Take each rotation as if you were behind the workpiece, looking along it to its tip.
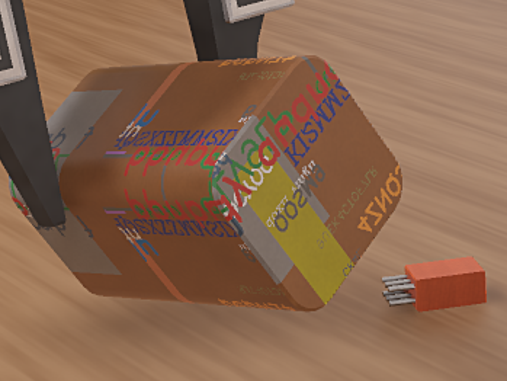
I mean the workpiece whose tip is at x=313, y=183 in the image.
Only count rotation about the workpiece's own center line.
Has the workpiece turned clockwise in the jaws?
Yes

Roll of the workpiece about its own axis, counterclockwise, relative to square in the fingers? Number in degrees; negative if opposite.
-31
